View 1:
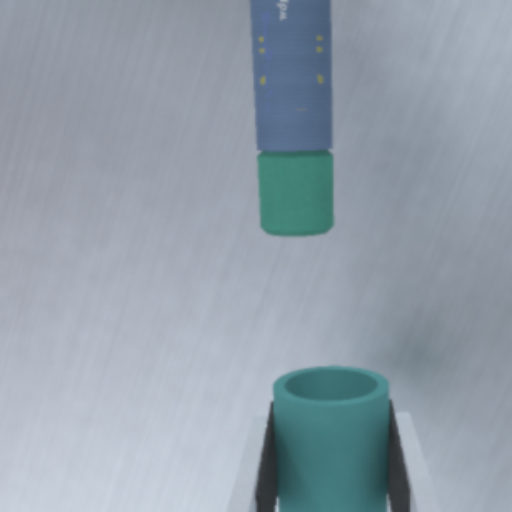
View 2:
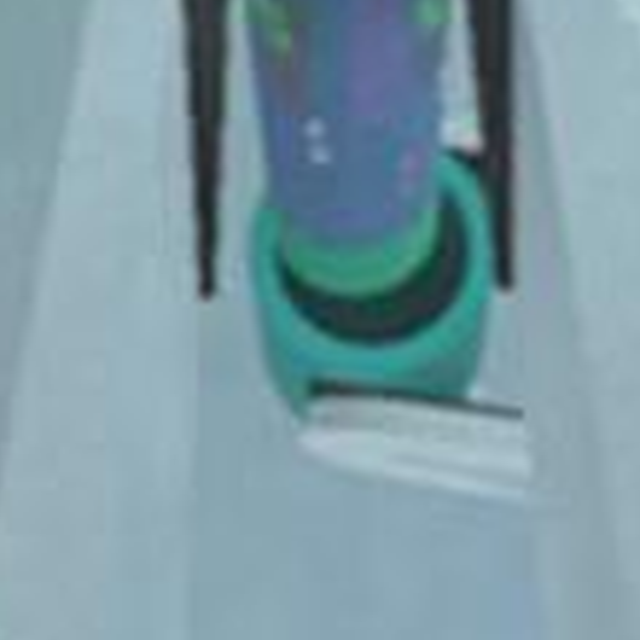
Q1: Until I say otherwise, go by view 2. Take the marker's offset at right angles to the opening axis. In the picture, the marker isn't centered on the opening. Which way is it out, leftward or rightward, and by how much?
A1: Leftward, 1.4 mm
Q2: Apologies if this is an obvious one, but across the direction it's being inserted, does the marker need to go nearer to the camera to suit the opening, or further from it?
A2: further
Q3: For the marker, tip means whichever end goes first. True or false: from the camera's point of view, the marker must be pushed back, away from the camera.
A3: True
